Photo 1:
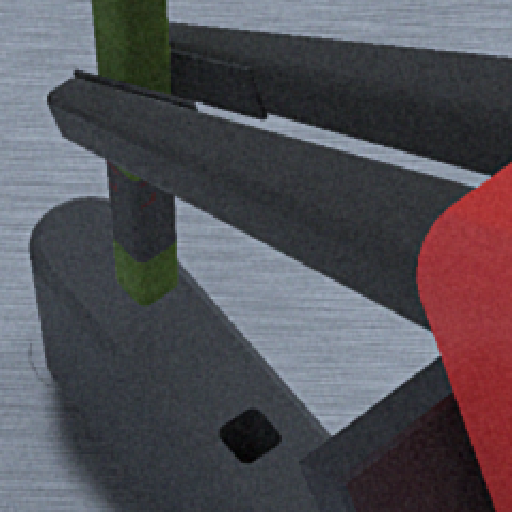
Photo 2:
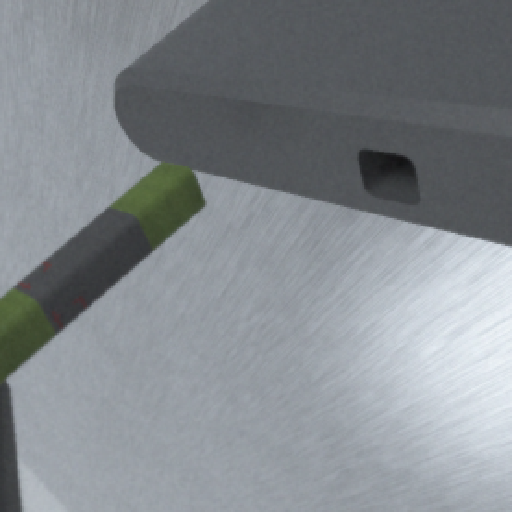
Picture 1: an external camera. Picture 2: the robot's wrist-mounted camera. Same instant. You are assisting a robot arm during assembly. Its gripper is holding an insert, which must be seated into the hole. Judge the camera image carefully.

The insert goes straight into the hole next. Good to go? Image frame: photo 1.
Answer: Not yet. Roll the insert 3° clockwise, as seen from its back end. Move the insert 16.0 mm to the right and 22.2 mm nearer to the camera. Then slide it straight in.
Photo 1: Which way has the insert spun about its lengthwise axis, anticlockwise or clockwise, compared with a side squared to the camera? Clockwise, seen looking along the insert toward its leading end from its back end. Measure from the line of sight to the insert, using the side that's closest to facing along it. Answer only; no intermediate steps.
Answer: anticlockwise
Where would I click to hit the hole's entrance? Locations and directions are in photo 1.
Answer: [249, 435]
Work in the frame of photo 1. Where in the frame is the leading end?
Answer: [147, 281]
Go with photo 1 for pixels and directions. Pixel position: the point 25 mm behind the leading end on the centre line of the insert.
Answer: [141, 183]
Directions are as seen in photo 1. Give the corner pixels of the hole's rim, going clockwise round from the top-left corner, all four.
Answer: [213, 431], [254, 404], [286, 440], [244, 467]
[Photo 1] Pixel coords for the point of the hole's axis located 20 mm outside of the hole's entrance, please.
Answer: [252, 370]
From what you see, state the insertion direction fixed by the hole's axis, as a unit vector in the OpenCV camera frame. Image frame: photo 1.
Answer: [-0.03, 0.43, 0.90]
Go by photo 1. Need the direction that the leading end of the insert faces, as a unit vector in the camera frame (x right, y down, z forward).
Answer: [-0.02, 0.44, 0.90]
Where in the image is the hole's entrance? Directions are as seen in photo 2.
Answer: [388, 177]
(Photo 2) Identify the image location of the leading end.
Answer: [183, 183]
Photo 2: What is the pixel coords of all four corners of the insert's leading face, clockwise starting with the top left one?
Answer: [158, 159], [193, 166], [209, 207], [175, 199]
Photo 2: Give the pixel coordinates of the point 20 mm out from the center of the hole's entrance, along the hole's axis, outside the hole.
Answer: [287, 272]
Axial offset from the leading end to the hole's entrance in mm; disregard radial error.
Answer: 10.3 mm
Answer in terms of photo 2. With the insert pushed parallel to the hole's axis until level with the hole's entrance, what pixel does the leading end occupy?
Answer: [228, 144]
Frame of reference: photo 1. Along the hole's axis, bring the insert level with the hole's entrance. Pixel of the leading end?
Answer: [149, 316]
